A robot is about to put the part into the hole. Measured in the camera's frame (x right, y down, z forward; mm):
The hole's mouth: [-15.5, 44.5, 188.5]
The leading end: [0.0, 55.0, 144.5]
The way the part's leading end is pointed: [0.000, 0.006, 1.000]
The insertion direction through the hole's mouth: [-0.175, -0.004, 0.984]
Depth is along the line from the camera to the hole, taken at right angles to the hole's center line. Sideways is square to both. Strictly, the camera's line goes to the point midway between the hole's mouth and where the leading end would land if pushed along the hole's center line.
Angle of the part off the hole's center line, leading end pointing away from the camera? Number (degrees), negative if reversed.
5
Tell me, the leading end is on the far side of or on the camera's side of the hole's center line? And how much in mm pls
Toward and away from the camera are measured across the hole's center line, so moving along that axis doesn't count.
far side, 12 mm
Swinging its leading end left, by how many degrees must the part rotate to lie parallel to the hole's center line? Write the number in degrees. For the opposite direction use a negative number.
9
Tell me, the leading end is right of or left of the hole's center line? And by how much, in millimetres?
right, 3 mm
